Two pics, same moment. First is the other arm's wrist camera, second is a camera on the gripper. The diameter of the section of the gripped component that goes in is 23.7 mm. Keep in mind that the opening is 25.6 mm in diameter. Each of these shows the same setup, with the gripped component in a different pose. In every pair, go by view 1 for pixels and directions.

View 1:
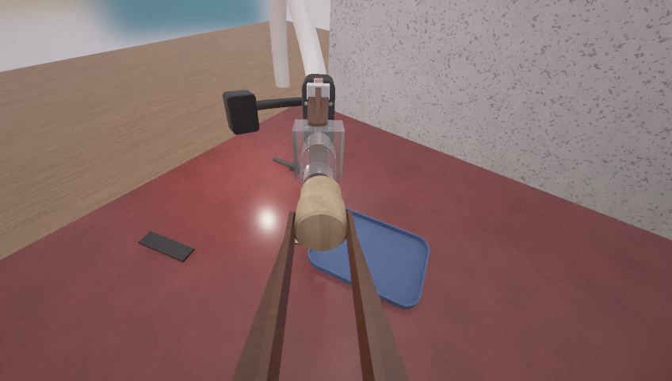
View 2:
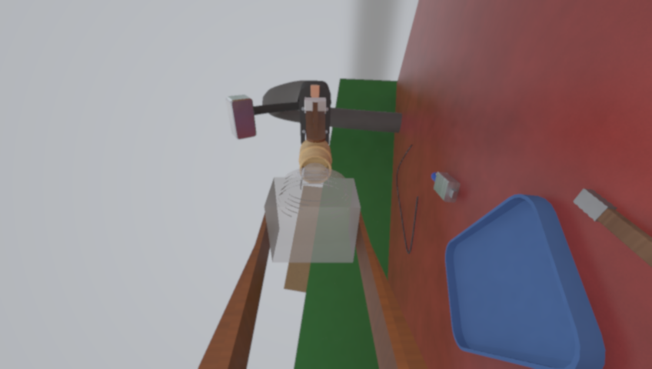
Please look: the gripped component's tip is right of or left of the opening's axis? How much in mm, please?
2.2 mm left
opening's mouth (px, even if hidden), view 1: (321, 192)
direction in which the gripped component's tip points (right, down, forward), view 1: [0.05, 0.57, -0.82]

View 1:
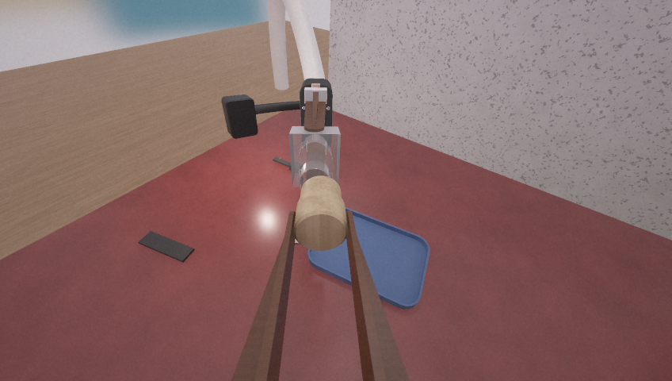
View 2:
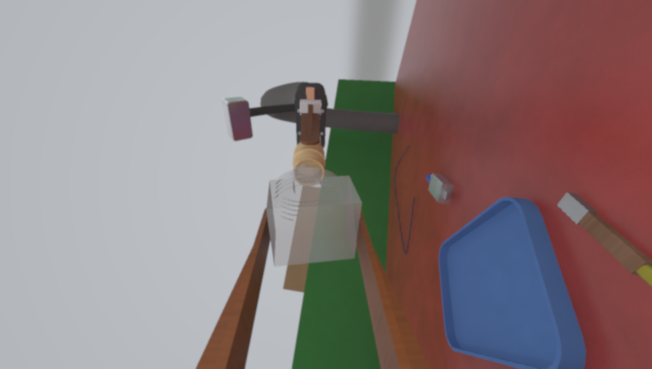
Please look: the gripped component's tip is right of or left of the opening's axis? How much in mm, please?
4.7 mm left
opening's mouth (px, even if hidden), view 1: (321, 192)
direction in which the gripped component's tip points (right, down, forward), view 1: [0.07, 0.46, -0.88]

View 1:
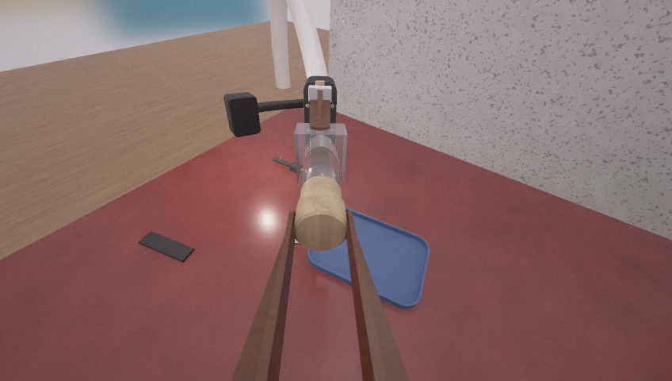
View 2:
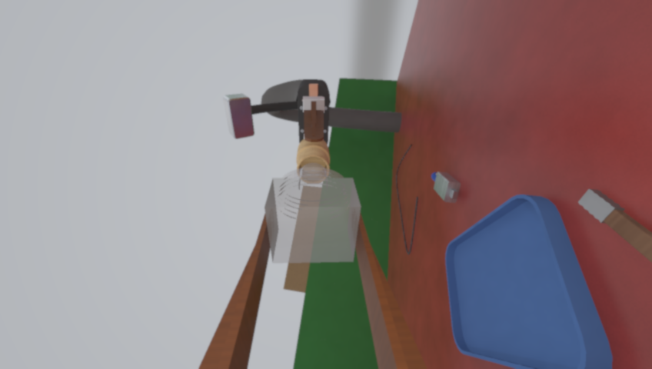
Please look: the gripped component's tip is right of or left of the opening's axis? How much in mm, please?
0.0 mm
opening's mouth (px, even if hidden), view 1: (321, 192)
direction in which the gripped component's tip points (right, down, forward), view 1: [0.05, 0.55, -0.83]

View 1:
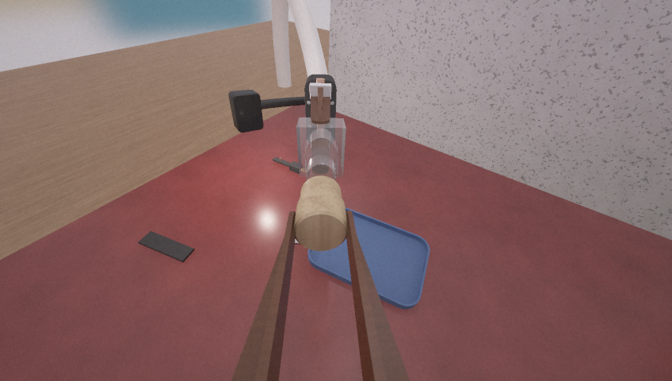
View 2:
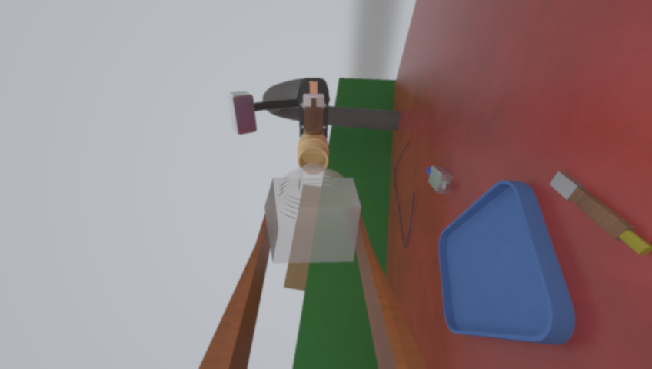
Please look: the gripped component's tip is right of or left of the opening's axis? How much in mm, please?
0.3 mm right
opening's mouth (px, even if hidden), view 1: (321, 192)
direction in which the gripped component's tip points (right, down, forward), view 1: [0.05, 0.55, -0.83]

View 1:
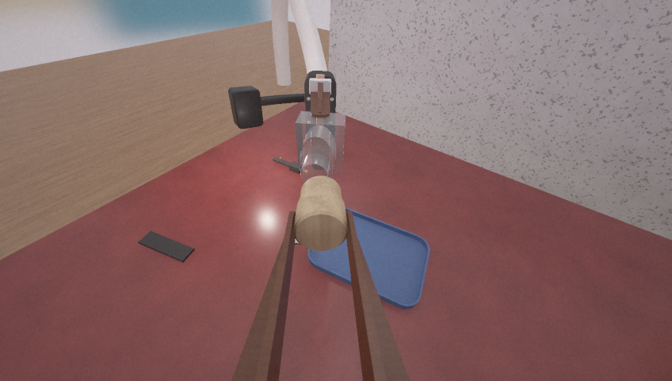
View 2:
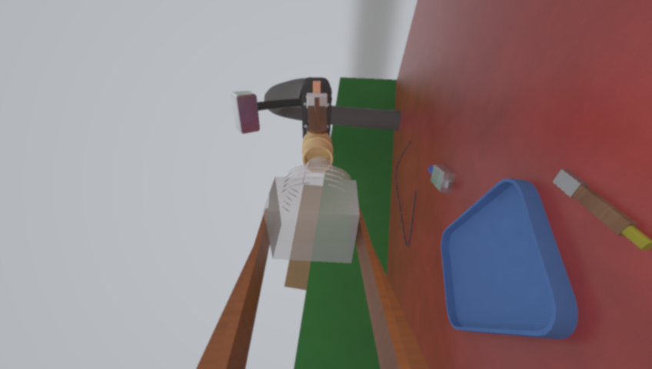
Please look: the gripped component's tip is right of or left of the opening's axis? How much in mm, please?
5.7 mm left
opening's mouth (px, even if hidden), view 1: (321, 192)
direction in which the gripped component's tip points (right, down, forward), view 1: [-0.06, 0.62, -0.79]

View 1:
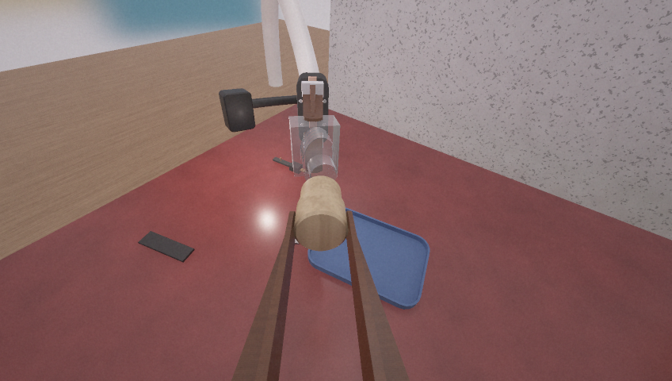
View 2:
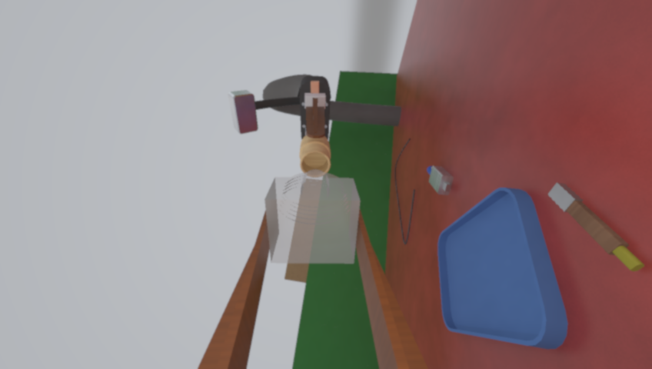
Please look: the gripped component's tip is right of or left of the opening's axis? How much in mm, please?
2.5 mm right
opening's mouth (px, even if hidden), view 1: (321, 192)
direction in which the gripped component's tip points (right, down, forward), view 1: [0.21, 0.57, -0.79]
